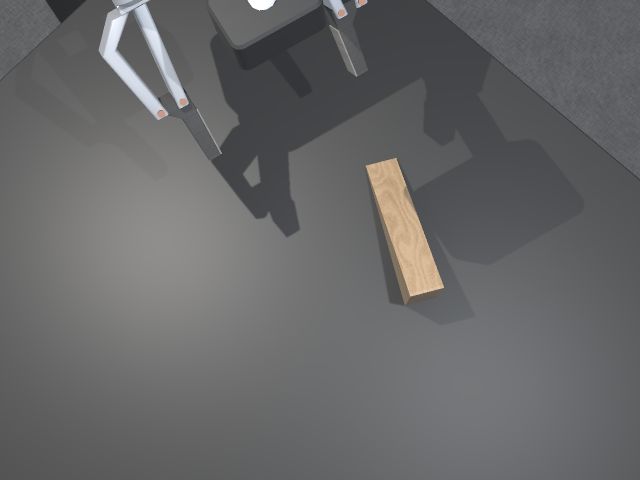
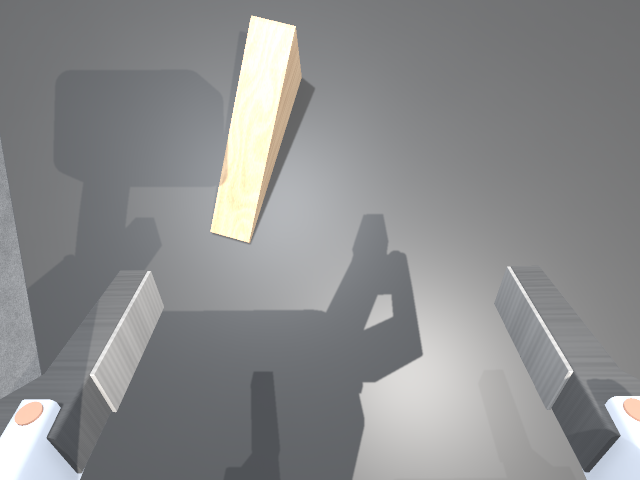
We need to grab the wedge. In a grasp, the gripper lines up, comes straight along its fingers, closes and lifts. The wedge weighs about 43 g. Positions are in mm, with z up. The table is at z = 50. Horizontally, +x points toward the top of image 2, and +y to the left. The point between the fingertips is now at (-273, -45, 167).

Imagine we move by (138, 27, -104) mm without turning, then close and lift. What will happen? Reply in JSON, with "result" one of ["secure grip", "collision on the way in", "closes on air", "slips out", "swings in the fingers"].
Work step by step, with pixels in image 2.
Open fingertips: (201, 68) and (364, 65)
Their height above the table: 13 mm
Way in: clear.
The fingers overlap it by 37 mm from their tips.
Width at the pads: 24 mm
Once gripped, the pads press on it head-on.
Weight: about 43 g
Center of mass: (261, 116)
The pads can hold that.
Answer: {"result": "secure grip"}

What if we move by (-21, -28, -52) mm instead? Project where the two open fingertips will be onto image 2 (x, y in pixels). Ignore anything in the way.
(274, 341) and (517, 339)

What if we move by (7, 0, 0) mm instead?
(159, 266) and (498, 262)

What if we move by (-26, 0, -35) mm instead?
(194, 360) and (463, 358)

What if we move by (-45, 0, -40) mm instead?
(196, 410) and (461, 408)

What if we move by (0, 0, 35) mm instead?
(84, 284) and (576, 279)

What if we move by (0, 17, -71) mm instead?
(187, 293) and (399, 290)

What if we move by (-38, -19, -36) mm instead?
(243, 393) and (515, 391)
